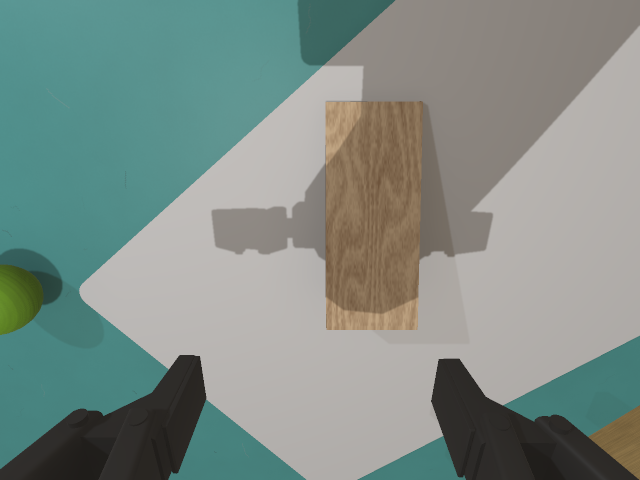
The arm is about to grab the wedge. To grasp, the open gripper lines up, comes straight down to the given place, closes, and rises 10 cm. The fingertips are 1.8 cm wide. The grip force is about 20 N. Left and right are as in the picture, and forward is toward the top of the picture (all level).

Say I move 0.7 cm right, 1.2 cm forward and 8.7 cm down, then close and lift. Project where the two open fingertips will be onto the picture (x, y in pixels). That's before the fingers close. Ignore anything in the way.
(263, 241) and (402, 243)

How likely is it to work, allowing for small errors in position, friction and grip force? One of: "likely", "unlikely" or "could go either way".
unlikely

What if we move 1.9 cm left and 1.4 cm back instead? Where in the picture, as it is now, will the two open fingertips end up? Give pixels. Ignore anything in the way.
(155, 407) and (375, 410)
